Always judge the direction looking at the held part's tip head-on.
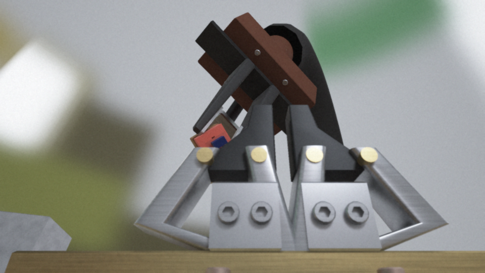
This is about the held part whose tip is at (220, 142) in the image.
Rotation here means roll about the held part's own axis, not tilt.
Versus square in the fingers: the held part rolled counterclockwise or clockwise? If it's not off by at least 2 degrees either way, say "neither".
Clockwise

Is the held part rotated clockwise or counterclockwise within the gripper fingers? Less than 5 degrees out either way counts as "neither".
Clockwise

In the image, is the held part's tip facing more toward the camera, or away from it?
Toward
